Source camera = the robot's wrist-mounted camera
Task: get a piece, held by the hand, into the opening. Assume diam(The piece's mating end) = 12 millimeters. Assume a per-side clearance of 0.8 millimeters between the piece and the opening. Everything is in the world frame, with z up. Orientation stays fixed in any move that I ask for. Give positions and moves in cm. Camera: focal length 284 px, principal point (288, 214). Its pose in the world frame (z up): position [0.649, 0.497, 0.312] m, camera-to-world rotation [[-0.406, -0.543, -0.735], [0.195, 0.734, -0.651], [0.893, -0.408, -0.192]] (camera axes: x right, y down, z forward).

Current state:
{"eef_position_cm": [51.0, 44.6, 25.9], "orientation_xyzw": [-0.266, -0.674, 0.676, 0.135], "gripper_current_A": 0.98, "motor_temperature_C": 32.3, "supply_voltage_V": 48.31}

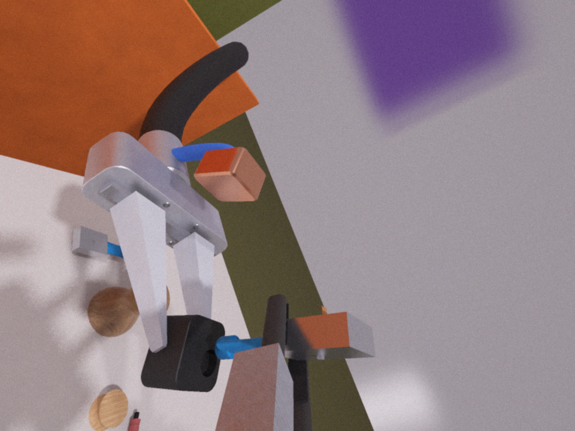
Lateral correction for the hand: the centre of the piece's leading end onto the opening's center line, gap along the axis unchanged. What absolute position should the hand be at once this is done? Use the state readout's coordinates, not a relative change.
[50.9, 45.3, 25.7]
